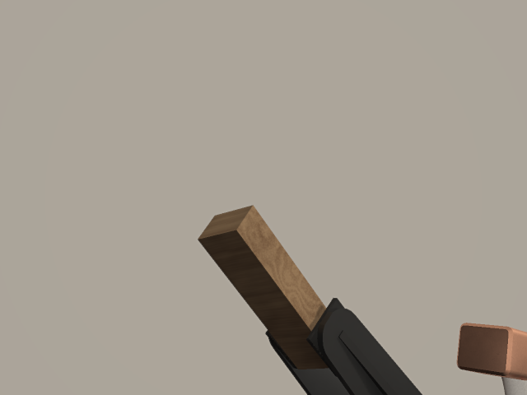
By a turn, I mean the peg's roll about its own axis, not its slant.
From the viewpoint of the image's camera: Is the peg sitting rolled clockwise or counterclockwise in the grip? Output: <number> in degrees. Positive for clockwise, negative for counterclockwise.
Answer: -13
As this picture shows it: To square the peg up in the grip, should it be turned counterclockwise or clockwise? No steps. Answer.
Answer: Clockwise
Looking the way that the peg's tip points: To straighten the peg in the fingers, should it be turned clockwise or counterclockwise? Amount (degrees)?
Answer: Counterclockwise, 13°
